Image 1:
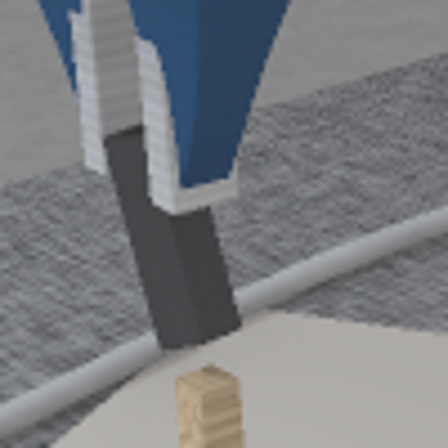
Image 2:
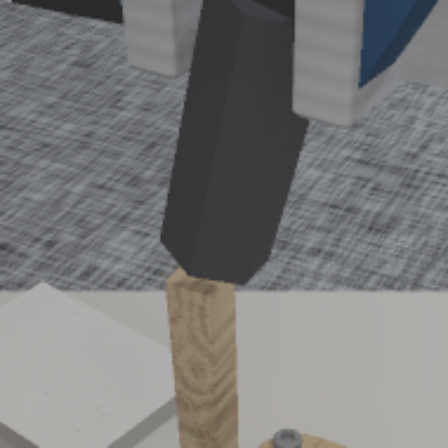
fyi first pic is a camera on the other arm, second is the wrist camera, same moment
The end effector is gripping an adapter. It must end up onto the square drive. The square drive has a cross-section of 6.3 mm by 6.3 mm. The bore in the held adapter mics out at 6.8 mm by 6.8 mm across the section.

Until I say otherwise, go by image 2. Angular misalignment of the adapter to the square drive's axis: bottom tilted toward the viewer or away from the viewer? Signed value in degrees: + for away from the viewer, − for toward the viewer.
4
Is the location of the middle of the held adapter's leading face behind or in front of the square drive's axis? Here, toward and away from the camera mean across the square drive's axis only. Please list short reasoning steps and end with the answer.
Image 2: bottom at (214, 251), square drive at (200, 275)
Image 1: bottom at (199, 334), square drive at (206, 379)
Let g be the gap along the axis, d the offset away from image 2's camera, and s the offset to the right in image 2
s ≈ 1.8 mm
In image 2 it looks 2.5 mm out along the axis: 0.84 g + 0.55 d - 0.01 s = 2.5
In image 1 it looks 5.8 mm out along the axis: 0.9 g - 0.38 d + 0.19 s = 5.8
Solving: g = 4.9 mm, d = -2.8 mm
Answer: In front
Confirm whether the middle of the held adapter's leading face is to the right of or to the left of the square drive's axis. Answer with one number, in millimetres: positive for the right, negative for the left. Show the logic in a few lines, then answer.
Bottom at (214, 251), square drive at (200, 275)
Gap along the axis ≈ 4.9 mm
Pushed straight on, it lands at (216, 288)
Its miss has a component of 15.4 px to the right
Scale that way ≈ 8.42 px/mm
Offset = 15.4 / 8.42 = 1.8 mm
Answer: 1.8
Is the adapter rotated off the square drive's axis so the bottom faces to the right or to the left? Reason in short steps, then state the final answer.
Bottom at (214, 251)
20 mm back along its center line: (255, 80)
If it were straight, that would be at (206, 68)
The difference has a component of 47.7 px to the right
At about 10.3 px/mm, that's 47.7 / 10.3 = 4.6 mm
Its top leans asin(4.6 / 20) = 13° that way, so its bottom points to the left
Answer: Left
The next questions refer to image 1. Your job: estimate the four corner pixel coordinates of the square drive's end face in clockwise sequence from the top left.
(172, 378), (212, 364), (240, 379), (200, 394)
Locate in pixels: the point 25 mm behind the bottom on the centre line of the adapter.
(149, 151)
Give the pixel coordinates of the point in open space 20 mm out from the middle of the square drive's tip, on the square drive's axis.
(194, 235)
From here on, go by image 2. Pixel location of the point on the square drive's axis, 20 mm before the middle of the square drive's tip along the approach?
(190, 106)
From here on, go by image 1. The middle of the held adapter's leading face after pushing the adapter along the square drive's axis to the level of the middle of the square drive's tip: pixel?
(202, 368)
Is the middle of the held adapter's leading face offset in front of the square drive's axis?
No
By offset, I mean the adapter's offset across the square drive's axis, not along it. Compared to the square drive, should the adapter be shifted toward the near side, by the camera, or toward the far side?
Toward the near side, 3.4 mm.
